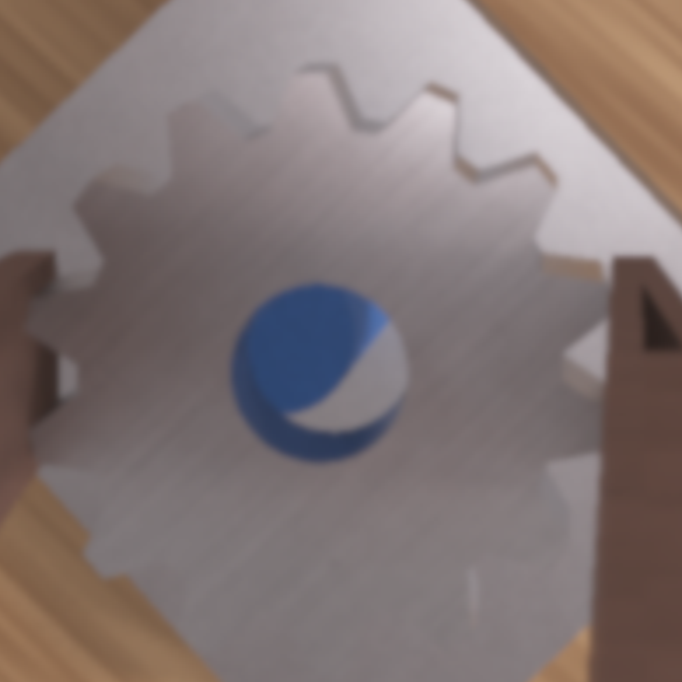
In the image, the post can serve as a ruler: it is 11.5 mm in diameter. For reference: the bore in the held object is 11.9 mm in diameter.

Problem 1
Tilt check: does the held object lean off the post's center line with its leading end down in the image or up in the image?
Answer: Up
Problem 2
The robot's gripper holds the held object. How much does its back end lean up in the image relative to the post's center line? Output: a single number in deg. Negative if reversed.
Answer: -3
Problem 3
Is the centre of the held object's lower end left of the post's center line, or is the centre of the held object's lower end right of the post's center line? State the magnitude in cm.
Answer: Right, 0.48 cm
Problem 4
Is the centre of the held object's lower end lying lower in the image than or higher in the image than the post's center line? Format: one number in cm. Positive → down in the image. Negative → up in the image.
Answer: -0.01
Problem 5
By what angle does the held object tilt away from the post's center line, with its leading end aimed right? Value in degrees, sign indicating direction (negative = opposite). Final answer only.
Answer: -2
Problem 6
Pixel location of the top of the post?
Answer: (277, 336)
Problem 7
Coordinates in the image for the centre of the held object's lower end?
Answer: (332, 346)
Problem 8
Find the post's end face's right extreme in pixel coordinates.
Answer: (355, 337)
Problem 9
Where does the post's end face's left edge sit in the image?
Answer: (200, 335)
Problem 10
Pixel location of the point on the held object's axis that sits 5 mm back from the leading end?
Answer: (324, 361)
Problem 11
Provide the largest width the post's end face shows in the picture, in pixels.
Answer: 158 px
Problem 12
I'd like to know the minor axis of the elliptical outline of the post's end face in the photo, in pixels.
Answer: 153 px
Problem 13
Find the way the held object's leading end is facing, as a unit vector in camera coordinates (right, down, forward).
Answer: [0.05, 0.03, 1.00]
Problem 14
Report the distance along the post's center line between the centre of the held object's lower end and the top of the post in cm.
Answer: Hard to tell from nearly end-on: probably 0.10 to 1.80 cm. A side view would settle it.
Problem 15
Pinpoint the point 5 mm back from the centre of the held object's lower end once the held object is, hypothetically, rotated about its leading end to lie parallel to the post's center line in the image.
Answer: (322, 357)
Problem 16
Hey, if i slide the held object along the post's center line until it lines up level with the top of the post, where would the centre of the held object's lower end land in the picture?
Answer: (342, 335)
